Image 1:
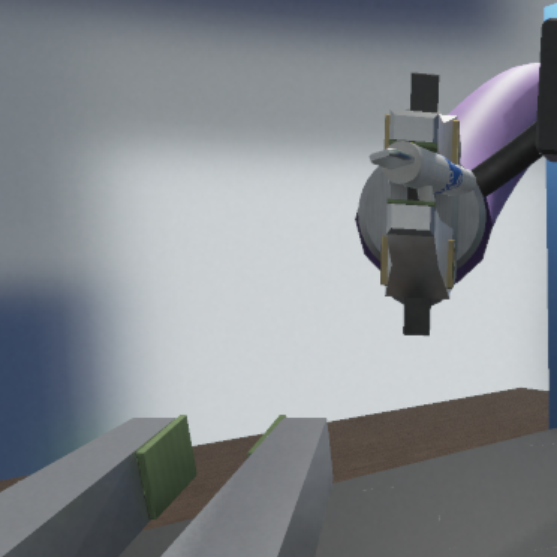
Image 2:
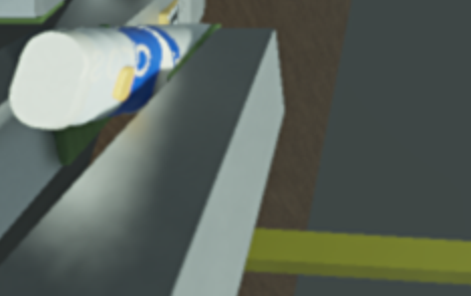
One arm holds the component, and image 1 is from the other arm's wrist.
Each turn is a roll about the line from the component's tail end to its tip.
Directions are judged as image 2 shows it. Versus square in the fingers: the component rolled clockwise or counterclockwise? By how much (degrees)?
Clockwise, 16°
